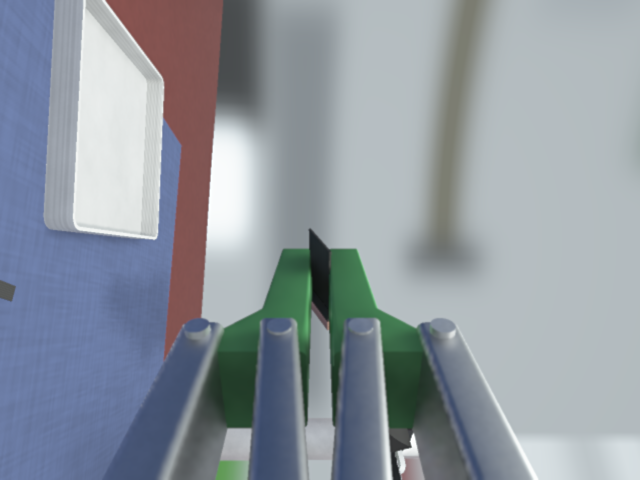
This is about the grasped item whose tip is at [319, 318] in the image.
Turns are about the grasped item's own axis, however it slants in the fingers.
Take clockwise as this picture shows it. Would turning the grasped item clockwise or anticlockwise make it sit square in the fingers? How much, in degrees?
Clockwise, 31°
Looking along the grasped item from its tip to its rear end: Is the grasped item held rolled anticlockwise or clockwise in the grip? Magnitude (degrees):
Clockwise, 31°
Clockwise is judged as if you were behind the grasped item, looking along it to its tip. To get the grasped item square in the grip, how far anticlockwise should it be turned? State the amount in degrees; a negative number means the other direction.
-31
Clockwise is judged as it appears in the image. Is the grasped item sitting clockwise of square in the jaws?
No
